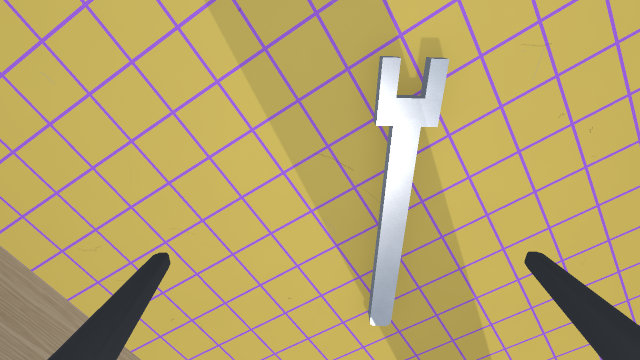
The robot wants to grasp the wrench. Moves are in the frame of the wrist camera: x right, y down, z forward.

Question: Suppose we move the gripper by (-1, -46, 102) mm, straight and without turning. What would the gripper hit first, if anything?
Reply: The table

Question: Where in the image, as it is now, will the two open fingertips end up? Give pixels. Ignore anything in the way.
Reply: (242, 141) and (420, 141)
